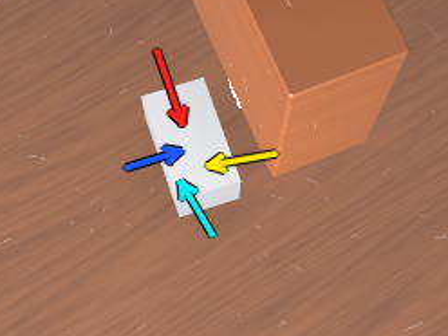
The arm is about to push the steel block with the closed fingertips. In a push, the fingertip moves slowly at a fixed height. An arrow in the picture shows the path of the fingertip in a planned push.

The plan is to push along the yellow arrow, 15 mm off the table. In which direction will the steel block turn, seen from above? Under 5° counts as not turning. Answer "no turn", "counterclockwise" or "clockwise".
clockwise
